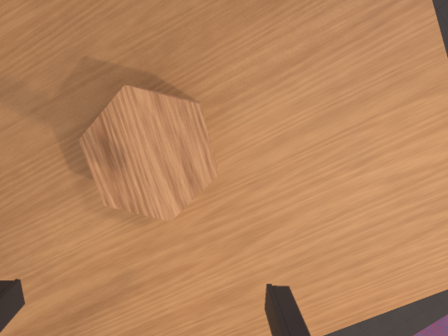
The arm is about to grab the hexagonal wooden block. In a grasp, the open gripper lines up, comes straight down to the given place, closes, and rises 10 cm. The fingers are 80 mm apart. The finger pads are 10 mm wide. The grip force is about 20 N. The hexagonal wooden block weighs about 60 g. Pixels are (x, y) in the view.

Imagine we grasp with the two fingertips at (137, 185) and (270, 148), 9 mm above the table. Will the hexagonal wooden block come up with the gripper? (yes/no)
no
